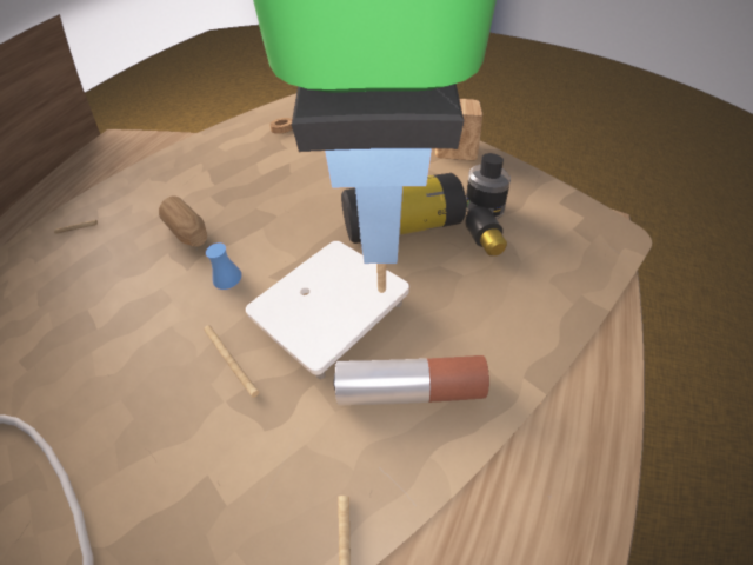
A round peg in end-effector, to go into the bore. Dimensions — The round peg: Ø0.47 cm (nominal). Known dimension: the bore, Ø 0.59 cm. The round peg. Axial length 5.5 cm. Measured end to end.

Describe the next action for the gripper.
Swing the round peg's tail end 2° to the right and 20° away from the viewer, pivoting on its leading end. Move the round peg 41.1 mm to the left and 9.9 mm away from the viewer. Then push it straight in.
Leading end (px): (381, 288)
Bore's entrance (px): (304, 291)
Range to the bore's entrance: 21.9 cm
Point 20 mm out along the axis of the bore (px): (298, 265)
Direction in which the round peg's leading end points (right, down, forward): [0.02, 0.38, 0.93]
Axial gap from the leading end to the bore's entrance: 4.3 mm
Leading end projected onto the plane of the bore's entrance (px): (382, 294)
